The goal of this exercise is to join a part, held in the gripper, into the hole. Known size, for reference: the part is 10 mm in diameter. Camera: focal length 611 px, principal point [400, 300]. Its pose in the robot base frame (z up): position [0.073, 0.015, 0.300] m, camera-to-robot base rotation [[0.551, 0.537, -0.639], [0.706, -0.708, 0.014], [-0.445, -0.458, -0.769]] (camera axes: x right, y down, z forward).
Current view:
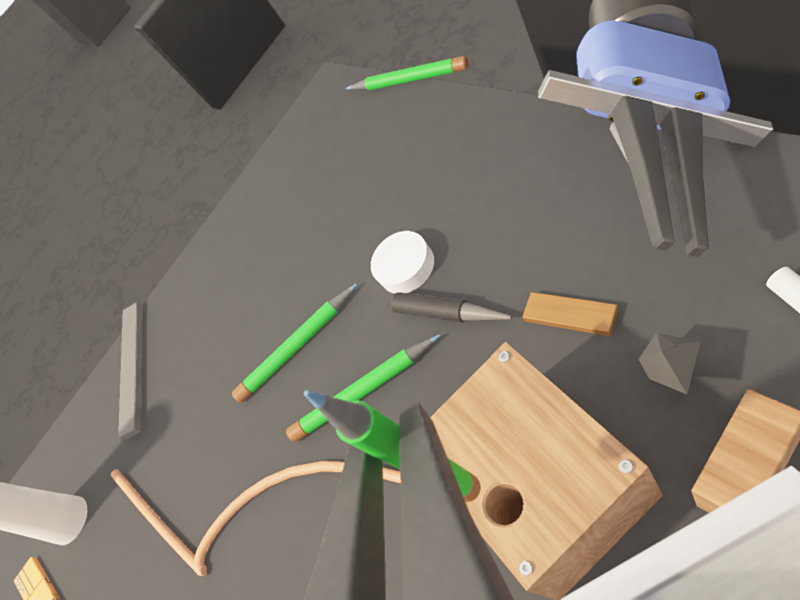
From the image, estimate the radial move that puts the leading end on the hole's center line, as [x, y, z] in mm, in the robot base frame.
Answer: [-3.8, 1.0, 0.0]
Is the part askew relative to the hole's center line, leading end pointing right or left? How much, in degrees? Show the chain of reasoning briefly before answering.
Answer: Leading end at [467, 487]
50 mm back along its center line: [415, 457]
If it were straight, that would be at [405, 449]
The difference has a component of 10.1 px right
At about 3.19 px/mm, that's 10.1 / 3.19 = 3.2 mm
Its back end leans asin(3.2 / 50) = 4° that way, so its leading end points left
Answer: left, 4°
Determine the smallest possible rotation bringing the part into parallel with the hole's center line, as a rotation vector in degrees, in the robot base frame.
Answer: [1, -5, 0]
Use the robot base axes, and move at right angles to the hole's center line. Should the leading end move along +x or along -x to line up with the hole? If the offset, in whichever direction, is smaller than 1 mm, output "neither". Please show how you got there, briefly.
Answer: Move right ≈ -1.5 mm, along [0.62, 0.79, 0.00]
Move toward the bottom of the picture ≈ -3.6 mm, along [0.79, -0.62, 0.00]
x: -1.5 × 0.62 + -3.6 × 0.79 = -3.8 mm
Answer: -x
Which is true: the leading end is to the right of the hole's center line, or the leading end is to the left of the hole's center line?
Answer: right
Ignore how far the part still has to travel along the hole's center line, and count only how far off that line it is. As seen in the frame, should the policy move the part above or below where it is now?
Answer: Above
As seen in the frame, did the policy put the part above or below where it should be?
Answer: Below
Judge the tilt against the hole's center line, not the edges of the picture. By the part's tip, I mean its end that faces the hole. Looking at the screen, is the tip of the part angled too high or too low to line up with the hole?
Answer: Too high
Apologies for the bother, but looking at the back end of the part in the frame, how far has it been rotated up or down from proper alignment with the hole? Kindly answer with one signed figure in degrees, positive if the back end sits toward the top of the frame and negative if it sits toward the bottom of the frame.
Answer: -3°
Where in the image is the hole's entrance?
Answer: [503, 503]
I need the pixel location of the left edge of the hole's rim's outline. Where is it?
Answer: [484, 505]
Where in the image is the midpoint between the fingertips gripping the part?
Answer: [390, 433]
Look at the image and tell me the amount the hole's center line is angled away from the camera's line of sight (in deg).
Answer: 21°
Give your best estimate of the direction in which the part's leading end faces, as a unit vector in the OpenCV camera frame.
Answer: [0.39, 0.43, 0.82]
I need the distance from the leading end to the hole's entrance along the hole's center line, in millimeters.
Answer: 45.3 mm
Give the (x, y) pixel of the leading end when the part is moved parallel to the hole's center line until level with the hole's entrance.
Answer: [507, 512]
